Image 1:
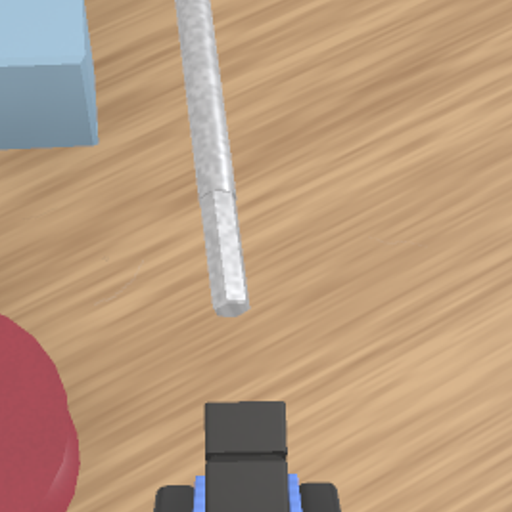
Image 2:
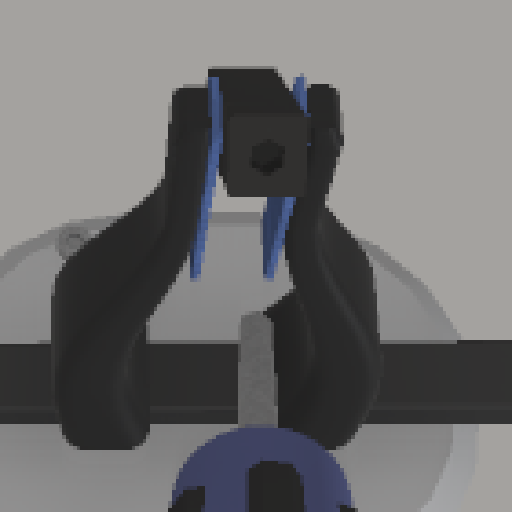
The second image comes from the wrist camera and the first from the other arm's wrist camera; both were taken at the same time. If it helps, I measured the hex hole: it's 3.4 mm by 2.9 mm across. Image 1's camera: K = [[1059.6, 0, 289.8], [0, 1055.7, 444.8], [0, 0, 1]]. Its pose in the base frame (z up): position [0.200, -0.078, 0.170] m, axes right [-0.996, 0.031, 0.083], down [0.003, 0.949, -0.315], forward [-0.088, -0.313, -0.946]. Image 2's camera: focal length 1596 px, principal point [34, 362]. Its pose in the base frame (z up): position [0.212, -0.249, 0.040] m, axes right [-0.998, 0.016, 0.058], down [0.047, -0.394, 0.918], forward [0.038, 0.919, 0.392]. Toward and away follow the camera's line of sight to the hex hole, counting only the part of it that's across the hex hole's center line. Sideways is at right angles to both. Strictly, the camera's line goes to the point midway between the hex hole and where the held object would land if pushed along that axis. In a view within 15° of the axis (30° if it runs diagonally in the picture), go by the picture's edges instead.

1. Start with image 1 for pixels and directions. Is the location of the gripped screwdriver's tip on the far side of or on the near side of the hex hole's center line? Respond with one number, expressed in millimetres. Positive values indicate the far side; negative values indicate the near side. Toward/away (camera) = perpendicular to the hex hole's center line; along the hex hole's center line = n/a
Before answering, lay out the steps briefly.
Image 1: tip at [231, 310], hex hole at [245, 417]
Image 2: tip at [255, 325], hex hole at [267, 157]
Let g be the gap along the axis, d the offset away from image 1's camera, and s the offset to the right in image 1
s ≈ -1.0 mm
In image 1 it looks 8.5 mm out along the axis: 0.93 g - 0.38 d = 8.5
In image 2 it looks 13.0 mm out along the axis: 0.26 g - 0.85 d + 0.45 s = 13.0
Solving: g = 3.1 mm, d = -14.9 mm
So: -14.9

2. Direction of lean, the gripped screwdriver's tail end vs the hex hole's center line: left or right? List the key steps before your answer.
Tip at [231, 310]
20 mm back along its center line: [205, 99]
If it were straight, that would be at [228, 100]
The difference has a component of 23.2 px left
At about 11.85 px/mm, that's 23.2 / 11.85 = 2.0 mm
Its tail end leans asin(2.0 / 20) = 6° that way, so its tip points right
So: left

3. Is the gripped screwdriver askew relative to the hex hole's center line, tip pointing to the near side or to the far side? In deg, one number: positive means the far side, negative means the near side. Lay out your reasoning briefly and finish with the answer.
Tip at [231, 310]
20 mm back along its center line: [205, 99]
If it were straight, that would be at [228, 100]
The difference has a component of 2.3 px to the near side
At about 7.76 px/mm, that's 2.3 / 7.76 = 0.3 mm
Its tail end leans asin(0.3 / 20) = 1° that way, so its tip points to the far side
So: 1

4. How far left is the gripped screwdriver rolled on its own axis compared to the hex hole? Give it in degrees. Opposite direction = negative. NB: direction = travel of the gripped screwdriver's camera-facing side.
12
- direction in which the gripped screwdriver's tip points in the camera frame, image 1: [0.13, 0.93, -0.33]
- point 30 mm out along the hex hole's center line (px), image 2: [317, 255]
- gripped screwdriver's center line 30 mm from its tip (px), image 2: [259, 466]
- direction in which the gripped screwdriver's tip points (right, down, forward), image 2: [0.12, -0.37, 0.92]
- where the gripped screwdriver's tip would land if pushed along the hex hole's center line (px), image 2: [251, 313]
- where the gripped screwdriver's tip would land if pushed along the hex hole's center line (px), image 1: [232, 345]
